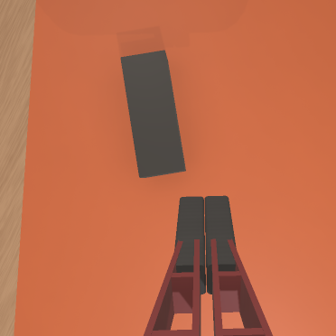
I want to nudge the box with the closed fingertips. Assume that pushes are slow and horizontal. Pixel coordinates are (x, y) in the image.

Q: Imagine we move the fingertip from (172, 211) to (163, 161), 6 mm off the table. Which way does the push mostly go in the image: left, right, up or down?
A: up

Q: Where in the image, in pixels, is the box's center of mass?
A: (154, 116)

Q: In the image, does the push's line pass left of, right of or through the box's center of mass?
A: Through it

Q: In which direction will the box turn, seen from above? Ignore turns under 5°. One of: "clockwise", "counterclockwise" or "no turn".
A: no turn
